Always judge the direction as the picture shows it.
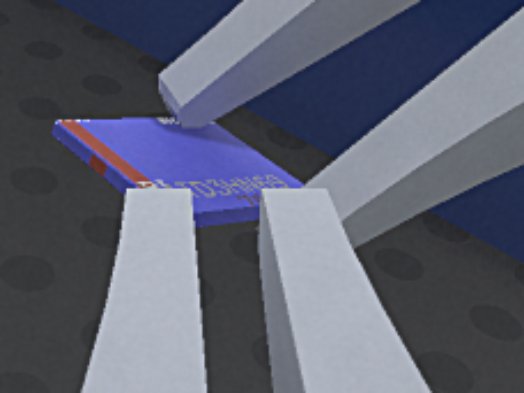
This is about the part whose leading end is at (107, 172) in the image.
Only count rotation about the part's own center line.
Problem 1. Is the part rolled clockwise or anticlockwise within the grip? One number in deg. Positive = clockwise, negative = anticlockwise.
-19
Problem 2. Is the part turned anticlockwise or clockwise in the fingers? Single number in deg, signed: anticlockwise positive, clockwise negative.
19
